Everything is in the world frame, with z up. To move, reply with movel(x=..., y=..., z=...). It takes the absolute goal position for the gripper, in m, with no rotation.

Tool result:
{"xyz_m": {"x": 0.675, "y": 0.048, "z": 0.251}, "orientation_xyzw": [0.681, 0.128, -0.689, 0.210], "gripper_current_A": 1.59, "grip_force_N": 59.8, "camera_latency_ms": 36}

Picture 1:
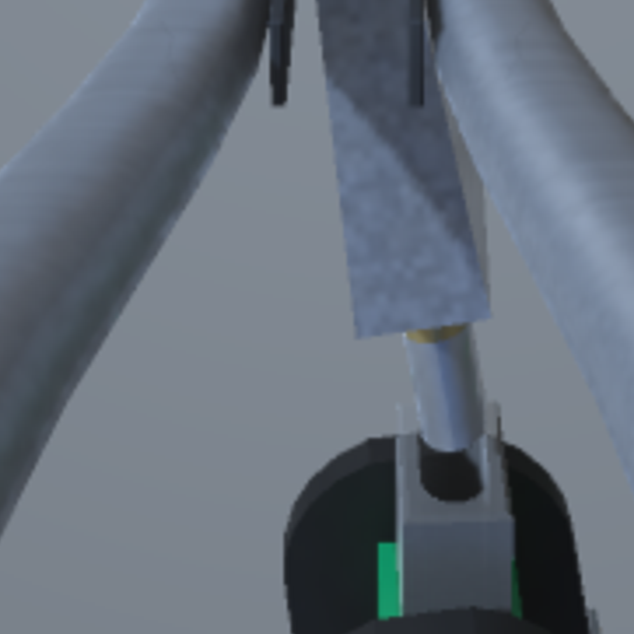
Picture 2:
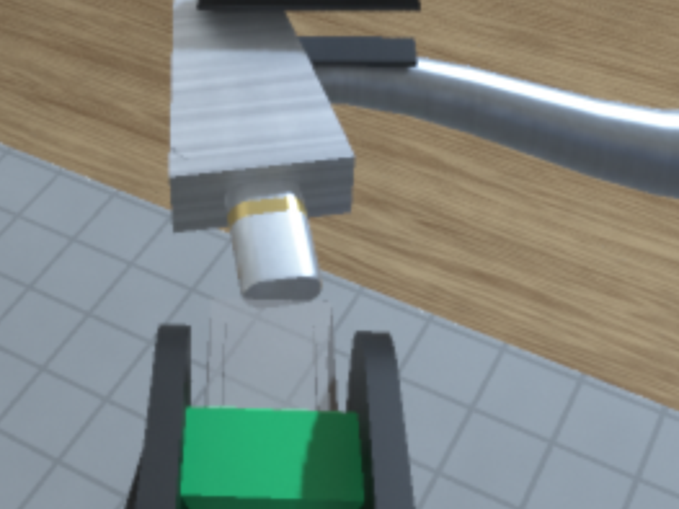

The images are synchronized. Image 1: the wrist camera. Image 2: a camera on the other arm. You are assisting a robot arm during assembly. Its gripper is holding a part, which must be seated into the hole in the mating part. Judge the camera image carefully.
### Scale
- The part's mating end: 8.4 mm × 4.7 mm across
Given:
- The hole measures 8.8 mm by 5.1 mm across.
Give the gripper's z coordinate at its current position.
0.251

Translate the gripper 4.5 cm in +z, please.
movel(x=0.675, y=0.048, z=0.296)

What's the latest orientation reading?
[0.681, 0.128, -0.689, 0.210]
